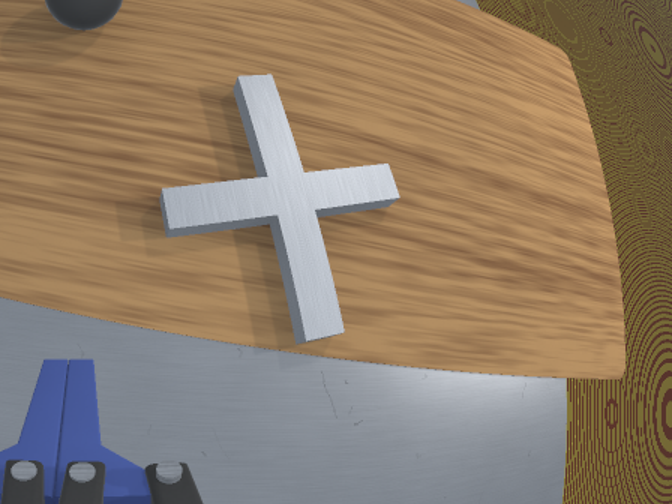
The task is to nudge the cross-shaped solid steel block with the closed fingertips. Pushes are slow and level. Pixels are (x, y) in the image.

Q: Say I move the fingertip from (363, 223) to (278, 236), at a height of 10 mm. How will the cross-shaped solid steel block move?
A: It slides, and turns clockwise by about 20° (seen from above).
